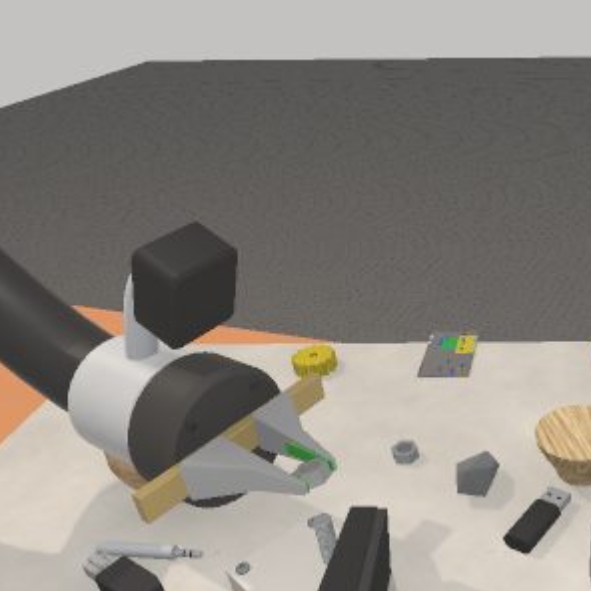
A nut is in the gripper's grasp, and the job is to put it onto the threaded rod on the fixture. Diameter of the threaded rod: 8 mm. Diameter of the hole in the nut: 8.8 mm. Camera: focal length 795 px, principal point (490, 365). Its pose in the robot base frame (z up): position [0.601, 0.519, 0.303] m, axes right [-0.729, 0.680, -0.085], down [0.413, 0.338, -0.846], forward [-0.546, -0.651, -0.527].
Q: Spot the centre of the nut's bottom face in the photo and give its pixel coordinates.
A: (315, 480)
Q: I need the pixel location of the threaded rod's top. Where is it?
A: (321, 519)
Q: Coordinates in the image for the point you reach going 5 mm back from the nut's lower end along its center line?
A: (310, 470)
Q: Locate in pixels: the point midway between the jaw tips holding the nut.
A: (320, 476)
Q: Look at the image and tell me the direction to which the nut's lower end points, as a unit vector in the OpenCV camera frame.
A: [0.30, 0.89, 0.35]
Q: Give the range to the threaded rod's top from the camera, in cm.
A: 34.3 cm
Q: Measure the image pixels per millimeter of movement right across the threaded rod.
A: 2.5
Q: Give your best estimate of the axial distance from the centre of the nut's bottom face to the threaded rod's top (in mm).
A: 16.6 mm
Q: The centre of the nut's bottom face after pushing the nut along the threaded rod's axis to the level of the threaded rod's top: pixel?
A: (323, 511)
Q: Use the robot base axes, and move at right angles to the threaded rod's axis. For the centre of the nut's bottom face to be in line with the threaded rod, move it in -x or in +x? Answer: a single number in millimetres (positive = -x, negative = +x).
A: -3.1
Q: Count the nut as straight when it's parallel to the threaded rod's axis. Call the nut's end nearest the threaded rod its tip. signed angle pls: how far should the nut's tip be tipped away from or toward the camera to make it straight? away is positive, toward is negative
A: +14°
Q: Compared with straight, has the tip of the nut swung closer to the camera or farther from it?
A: closer
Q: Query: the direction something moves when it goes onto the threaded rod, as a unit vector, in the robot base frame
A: [0.00, 0.00, -1.00]
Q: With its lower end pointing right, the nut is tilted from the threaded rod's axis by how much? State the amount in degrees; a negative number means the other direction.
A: 8
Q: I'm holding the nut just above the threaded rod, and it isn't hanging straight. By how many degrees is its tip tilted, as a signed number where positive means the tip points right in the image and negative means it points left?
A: 8°
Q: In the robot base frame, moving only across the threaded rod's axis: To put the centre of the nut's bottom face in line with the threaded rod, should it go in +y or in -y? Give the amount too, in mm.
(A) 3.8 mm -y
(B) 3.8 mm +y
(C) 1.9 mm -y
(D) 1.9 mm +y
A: B
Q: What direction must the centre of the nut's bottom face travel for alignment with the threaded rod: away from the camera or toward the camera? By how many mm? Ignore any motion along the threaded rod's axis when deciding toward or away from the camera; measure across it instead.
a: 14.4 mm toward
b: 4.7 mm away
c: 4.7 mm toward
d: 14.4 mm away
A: c
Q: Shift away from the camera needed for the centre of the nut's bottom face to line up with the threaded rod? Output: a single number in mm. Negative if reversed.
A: -4.7
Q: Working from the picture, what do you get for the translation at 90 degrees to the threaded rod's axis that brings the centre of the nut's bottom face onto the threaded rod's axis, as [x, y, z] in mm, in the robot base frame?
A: [3.1, 3.8, 0.0]
